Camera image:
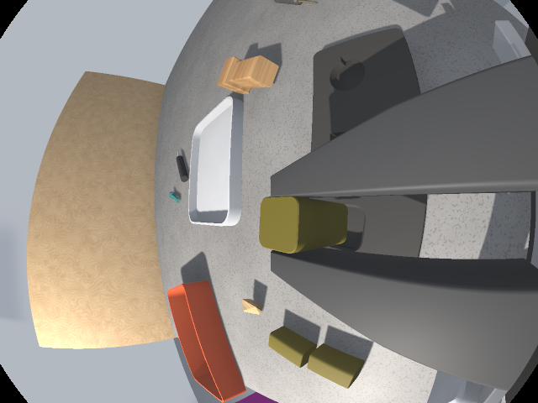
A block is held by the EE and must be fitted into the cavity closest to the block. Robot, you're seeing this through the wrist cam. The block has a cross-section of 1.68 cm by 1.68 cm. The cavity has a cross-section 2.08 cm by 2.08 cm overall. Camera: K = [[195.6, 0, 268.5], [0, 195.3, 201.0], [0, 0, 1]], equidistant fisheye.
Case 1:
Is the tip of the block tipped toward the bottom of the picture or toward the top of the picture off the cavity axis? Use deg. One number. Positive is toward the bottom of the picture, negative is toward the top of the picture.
+2

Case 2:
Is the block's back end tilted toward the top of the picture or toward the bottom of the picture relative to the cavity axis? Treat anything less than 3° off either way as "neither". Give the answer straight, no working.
neither

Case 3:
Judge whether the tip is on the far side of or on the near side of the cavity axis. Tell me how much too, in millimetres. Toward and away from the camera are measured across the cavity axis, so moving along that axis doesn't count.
near side, 1.6 mm

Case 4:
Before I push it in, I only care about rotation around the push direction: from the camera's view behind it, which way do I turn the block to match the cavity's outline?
Clockwise
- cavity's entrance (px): (343, 227)
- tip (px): (330, 222)
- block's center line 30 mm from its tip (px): (281, 223)
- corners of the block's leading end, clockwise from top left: (315, 203), (348, 203), (346, 244), (313, 240)
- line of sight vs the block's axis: 30°
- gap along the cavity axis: 15.5 mm
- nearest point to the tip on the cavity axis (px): (327, 229)
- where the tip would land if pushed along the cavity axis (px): (345, 221)
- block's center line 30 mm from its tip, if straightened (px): (282, 226)
